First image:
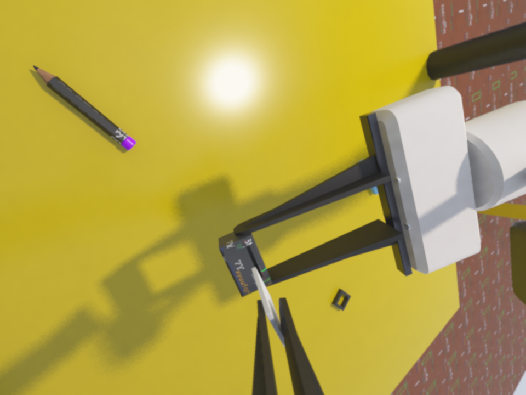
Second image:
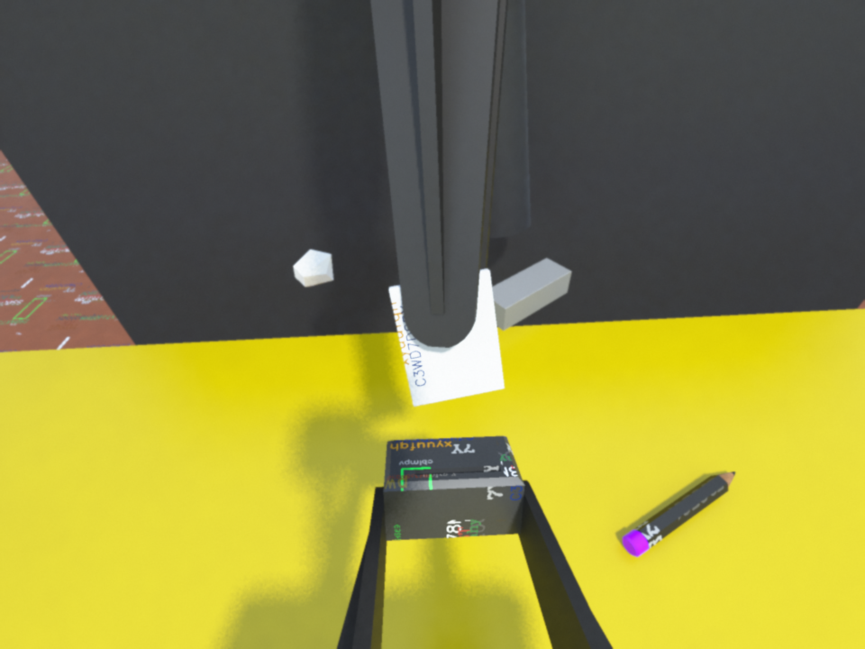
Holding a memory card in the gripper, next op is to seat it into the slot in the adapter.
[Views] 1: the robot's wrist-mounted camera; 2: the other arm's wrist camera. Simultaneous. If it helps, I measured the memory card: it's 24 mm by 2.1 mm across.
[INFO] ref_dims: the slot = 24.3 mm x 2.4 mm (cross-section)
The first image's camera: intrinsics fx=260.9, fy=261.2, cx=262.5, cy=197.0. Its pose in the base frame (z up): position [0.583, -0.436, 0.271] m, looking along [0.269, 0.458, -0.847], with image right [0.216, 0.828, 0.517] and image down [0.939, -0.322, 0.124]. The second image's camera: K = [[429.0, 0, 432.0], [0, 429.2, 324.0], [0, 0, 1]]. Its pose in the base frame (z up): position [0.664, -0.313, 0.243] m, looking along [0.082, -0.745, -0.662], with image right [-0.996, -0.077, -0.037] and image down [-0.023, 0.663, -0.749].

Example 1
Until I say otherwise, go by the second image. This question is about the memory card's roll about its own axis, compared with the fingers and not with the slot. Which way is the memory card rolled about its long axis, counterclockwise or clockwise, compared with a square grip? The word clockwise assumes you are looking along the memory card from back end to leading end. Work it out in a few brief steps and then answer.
Across its leading end, its midline runs from (413, 404) to (503, 386)
Square in the fingers, that would run from (415, 396) to (504, 395)
So it's rolled about 20° counterclockwise
Answer: counterclockwise

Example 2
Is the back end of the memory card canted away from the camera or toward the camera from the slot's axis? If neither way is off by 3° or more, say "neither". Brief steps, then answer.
If it were straight, the memory card would be seen about 60° from end-on
It's seen about 60° from end-on
Its back end leans 60 - 60 = 0°
Answer: neither

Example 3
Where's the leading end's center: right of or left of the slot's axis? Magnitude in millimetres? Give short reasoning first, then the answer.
Leading end at (458, 395), slot at (457, 470)
Gap along the axis ≈ 23.9 mm
Pushed straight in, it lands at (457, 470)
Its miss has a component of 0.5 px left
Scale that way ≈ 3.55 px/mm
Offset = 0.5 / 3.55 = 0.1 mm
Answer: left, 0.1 mm

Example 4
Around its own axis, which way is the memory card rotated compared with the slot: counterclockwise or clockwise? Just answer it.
counterclockwise

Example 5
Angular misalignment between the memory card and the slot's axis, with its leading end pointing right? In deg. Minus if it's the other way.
9

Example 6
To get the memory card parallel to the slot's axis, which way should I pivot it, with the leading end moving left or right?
left

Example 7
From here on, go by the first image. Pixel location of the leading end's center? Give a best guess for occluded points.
(261, 282)

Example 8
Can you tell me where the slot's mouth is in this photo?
(254, 262)

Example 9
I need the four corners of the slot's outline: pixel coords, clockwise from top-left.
(246, 247), (249, 245), (263, 277), (259, 278)

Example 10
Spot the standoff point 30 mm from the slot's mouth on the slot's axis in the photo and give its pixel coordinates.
(263, 288)

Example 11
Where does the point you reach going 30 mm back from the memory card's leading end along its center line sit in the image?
(276, 327)

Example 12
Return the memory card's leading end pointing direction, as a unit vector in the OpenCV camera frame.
[-0.23, -0.37, 0.90]

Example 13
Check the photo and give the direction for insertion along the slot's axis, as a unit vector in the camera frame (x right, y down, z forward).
[-0.18, -0.23, 0.96]

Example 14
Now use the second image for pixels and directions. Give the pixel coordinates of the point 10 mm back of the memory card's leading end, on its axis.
(452, 361)

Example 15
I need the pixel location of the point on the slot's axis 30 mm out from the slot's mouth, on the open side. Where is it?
(459, 374)

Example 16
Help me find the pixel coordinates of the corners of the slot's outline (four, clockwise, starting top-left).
(414, 469), (499, 465), (501, 471), (414, 475)

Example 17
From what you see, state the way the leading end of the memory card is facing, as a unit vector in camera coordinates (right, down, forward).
[0.17, 0.92, 0.35]

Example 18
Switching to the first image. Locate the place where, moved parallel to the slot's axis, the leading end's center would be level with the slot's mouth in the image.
(254, 262)
